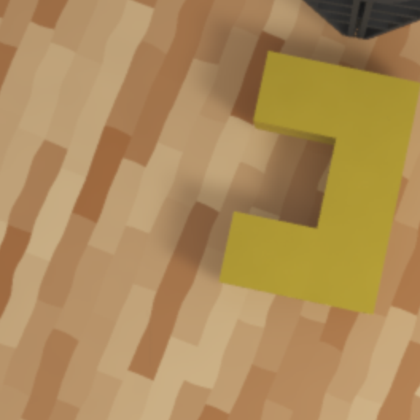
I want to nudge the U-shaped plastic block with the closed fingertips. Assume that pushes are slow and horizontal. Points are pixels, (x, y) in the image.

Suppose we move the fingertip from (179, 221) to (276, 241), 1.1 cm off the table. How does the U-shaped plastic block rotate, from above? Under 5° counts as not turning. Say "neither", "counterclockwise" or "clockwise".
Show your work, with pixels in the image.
In the image, it goes mostly right.
The center of mass is at (329, 186).
The push's line passes below the center of mass.
Pushing right, below the center of mass, turns it counterclockwise.
Answer: counterclockwise
